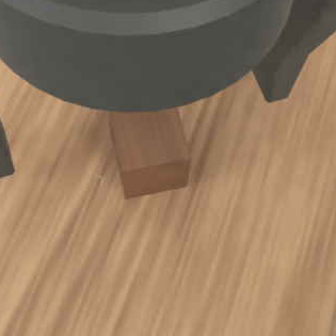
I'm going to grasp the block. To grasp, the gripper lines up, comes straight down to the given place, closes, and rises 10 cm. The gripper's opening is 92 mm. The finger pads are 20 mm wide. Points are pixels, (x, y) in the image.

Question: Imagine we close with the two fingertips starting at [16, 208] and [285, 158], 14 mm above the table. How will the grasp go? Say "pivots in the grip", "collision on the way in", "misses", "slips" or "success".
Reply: success
